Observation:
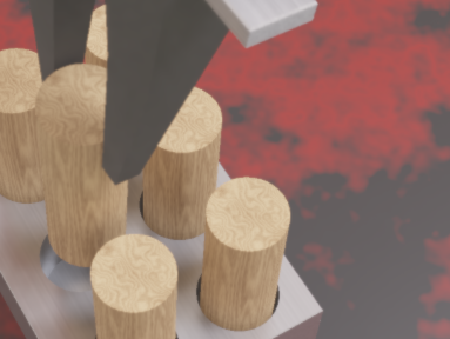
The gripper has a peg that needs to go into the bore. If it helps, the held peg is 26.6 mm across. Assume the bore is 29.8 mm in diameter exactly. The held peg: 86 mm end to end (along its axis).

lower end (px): (87, 231)
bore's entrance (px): (80, 254)
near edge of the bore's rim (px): (84, 291)
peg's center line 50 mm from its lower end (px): (84, 163)
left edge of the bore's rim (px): (39, 259)
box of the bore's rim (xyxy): [39, 218, 121, 291]
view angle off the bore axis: 27°
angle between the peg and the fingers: 9°
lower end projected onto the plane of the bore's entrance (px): (90, 264)

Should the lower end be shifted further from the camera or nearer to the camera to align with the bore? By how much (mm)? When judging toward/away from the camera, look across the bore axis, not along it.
further, 4.5 mm

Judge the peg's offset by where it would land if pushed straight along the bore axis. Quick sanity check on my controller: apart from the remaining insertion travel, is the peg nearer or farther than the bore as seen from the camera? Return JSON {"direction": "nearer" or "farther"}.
{"direction": "nearer"}

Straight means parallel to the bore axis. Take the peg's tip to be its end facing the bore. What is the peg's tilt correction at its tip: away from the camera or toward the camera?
The tip needs 4° toward the camera.

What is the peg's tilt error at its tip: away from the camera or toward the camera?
The tip is off by 4° away from the camera.

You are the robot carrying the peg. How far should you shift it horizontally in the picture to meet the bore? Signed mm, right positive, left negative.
-3.1 mm

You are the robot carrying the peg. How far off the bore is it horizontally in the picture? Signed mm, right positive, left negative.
+3.1 mm

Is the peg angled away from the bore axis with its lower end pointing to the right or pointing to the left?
left
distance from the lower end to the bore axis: 5.5 mm
